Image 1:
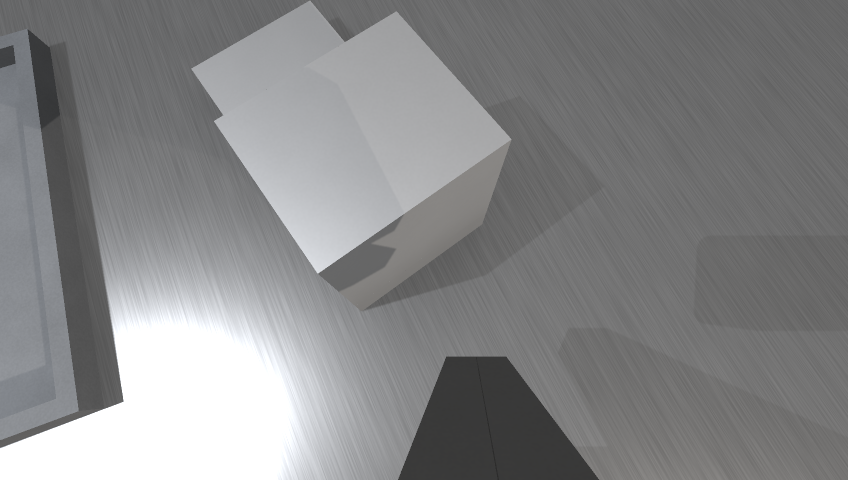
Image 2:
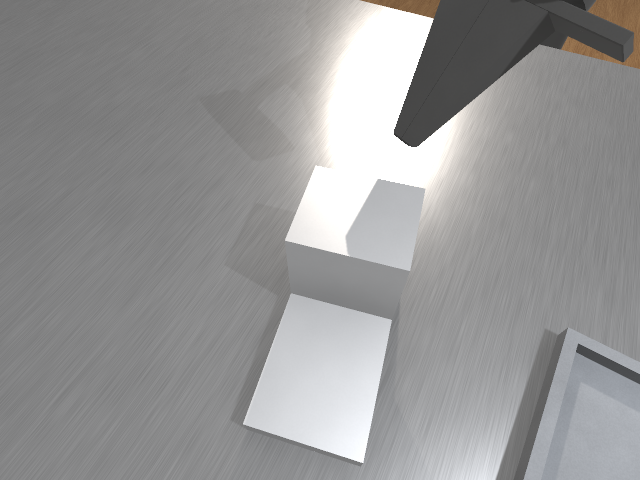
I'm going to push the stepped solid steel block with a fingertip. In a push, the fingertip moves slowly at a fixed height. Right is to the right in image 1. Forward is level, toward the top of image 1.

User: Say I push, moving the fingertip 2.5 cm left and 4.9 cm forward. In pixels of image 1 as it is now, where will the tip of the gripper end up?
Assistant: (371, 175)

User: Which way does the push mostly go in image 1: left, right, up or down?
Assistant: up

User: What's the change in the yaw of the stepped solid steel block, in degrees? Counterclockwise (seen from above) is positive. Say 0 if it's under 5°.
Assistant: 0

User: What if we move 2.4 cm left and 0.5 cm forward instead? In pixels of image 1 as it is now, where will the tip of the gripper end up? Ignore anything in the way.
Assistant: (371, 345)

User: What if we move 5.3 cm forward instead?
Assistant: (468, 160)

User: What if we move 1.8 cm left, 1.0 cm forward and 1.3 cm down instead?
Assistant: (401, 331)

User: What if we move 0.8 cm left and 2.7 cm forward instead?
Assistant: (439, 256)

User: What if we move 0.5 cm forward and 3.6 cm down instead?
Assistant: (463, 354)

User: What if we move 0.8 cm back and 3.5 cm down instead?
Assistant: (464, 397)

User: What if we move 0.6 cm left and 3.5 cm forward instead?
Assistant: (445, 224)
